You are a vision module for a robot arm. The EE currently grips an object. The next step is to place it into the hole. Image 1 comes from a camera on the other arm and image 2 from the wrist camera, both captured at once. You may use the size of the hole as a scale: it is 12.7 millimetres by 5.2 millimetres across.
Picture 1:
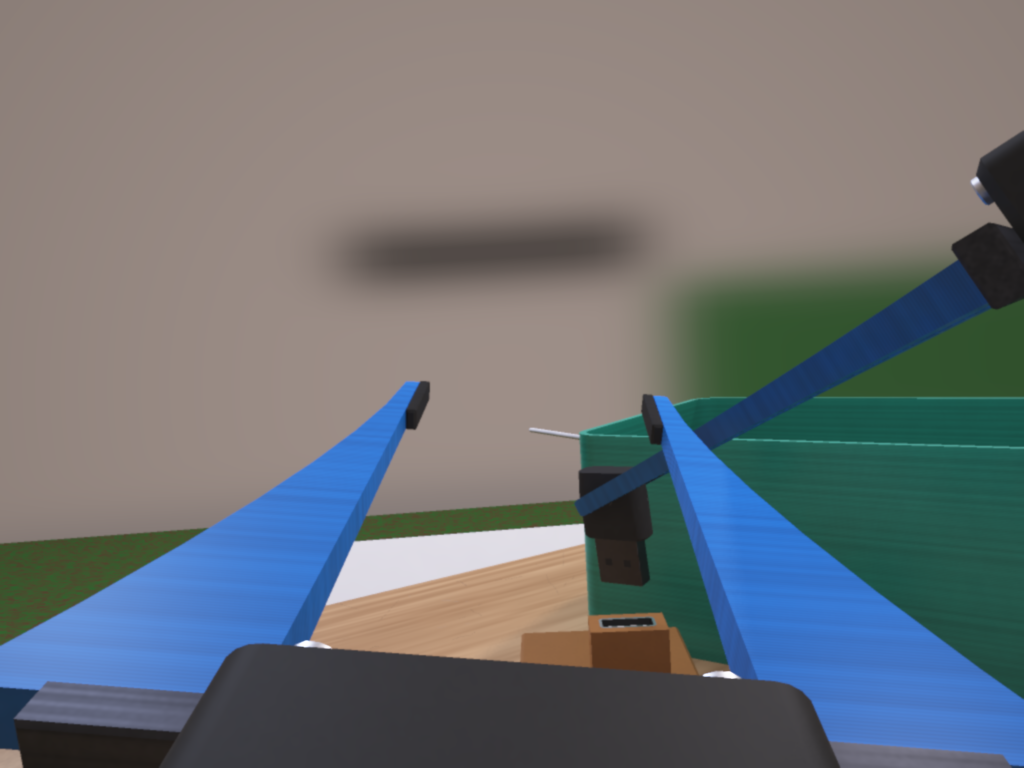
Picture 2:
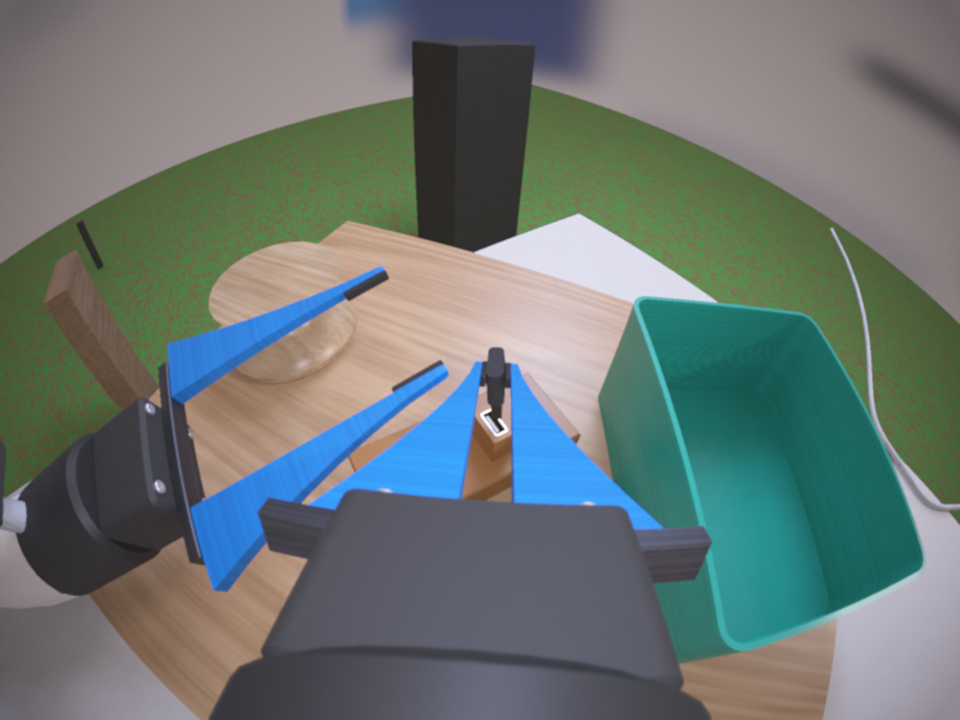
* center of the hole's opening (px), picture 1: [627, 622]
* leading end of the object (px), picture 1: [625, 581]
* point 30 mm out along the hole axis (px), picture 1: [621, 505]
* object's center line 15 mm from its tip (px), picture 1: [617, 524]
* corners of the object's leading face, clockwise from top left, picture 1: [600, 582], [609, 575], [650, 580], [642, 587]
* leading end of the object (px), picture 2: [497, 408]
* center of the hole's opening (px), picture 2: [494, 422]
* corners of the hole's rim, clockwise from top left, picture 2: [482, 414], [491, 410], [506, 430], [496, 434]
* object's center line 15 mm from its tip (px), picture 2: [496, 385]
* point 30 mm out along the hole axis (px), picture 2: [499, 380]
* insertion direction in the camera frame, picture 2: [-0.04, 0.67, 0.74]
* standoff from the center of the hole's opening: 10.4 mm
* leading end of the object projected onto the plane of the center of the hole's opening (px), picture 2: [495, 421]
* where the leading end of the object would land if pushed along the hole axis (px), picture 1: [627, 621]
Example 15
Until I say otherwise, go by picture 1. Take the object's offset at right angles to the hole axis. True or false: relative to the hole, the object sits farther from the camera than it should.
True
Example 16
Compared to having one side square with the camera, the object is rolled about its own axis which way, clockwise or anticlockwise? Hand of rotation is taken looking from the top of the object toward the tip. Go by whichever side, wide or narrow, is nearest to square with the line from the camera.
clockwise
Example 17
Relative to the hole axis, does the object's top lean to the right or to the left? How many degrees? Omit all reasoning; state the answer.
5° left
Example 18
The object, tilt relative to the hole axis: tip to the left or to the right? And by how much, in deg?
5° right
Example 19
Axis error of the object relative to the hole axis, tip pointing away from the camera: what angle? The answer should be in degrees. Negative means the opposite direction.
3
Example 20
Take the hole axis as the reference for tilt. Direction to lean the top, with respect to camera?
Away from the camera.
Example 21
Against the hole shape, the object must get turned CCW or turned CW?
CCW
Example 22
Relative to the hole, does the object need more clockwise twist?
No.
